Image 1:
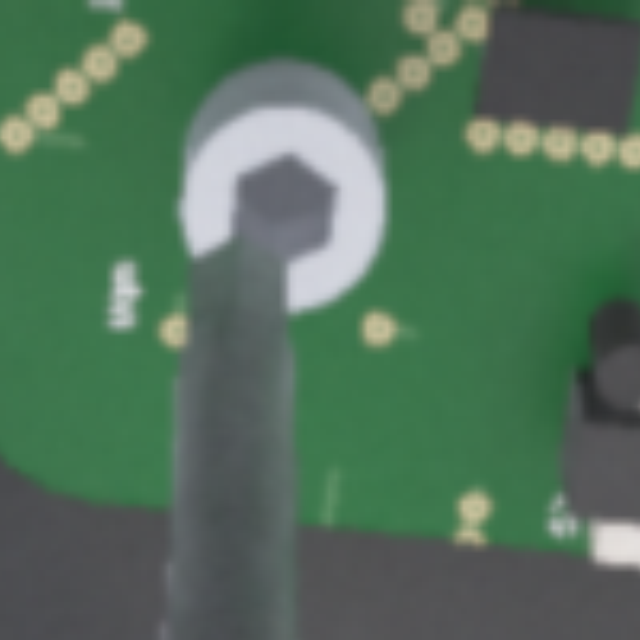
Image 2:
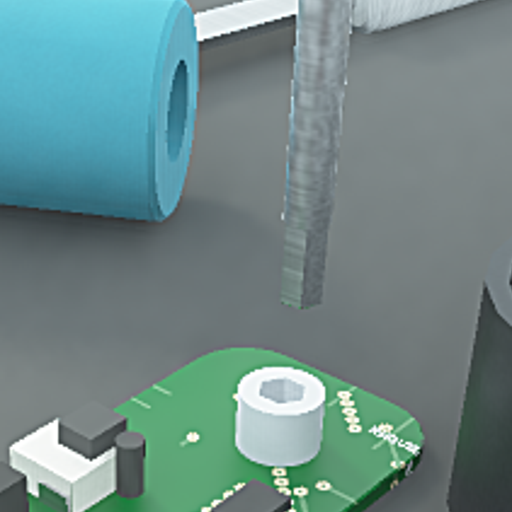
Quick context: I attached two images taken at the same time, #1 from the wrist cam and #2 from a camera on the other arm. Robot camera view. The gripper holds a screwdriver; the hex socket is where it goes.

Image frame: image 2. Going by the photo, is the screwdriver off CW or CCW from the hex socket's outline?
It's off 5° CCW.

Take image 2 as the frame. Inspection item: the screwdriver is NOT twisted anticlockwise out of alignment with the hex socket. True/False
False

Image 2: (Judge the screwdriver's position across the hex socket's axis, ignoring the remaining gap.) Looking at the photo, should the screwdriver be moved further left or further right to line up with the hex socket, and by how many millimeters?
Further left, 1.3 mm

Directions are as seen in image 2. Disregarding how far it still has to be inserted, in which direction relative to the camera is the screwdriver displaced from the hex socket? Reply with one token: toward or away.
away

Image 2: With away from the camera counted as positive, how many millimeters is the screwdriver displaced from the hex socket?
1.9 mm

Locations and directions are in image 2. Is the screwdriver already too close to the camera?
No
